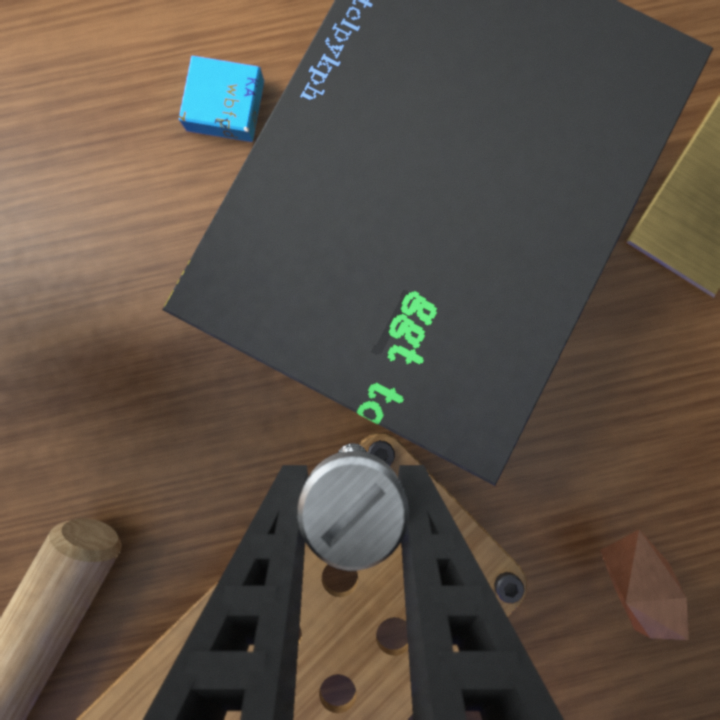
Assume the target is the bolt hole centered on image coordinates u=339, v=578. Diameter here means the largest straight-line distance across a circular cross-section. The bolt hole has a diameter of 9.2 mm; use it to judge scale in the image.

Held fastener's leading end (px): [352, 460]
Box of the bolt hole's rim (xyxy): [321, 559, 358, 597]
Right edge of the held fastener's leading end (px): [369, 461]
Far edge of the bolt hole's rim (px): [338, 597]
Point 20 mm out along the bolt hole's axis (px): [336, 628]
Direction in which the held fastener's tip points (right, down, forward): [0.00, 0.06, 1.00]
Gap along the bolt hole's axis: 8 mm
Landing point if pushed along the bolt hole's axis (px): [352, 454]
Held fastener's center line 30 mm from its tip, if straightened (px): [352, 496]
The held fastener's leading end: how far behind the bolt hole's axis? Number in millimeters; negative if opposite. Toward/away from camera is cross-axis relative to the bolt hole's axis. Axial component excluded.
-30
